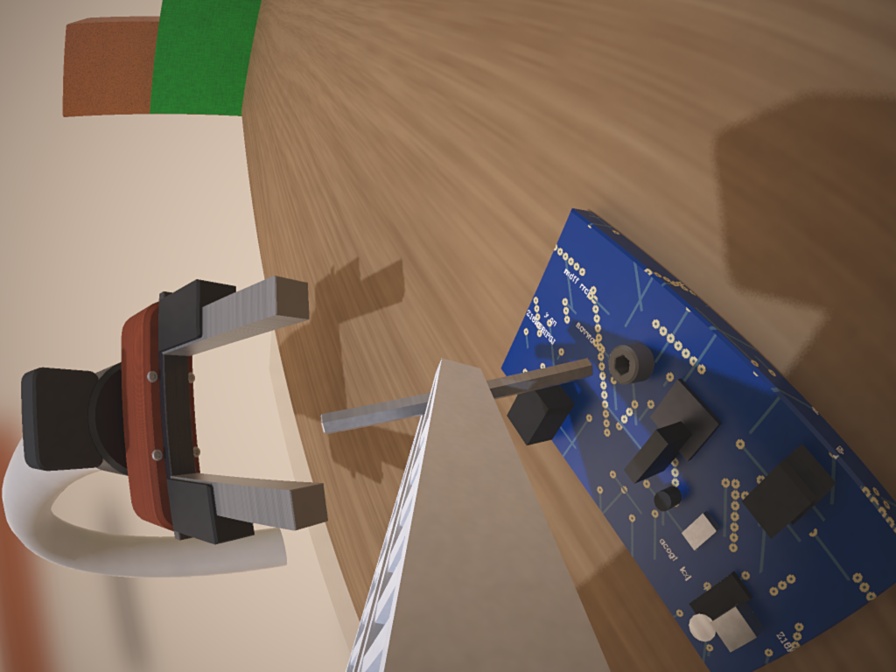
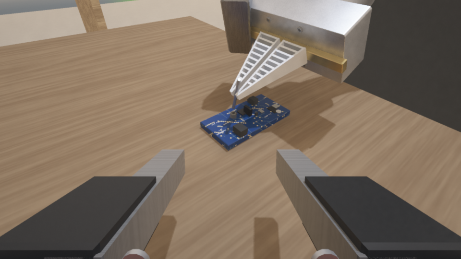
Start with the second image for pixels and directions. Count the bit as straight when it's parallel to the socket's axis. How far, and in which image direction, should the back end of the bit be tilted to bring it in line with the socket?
5° to the left
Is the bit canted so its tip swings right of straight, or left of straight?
Left
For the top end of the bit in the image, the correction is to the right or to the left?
left
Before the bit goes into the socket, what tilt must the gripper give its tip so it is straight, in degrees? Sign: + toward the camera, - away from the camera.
+21°
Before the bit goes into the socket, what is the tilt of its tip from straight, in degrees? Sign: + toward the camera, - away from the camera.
-21°
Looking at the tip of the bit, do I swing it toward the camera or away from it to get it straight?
Toward
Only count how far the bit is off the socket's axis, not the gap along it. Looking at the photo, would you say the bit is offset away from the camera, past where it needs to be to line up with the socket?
No
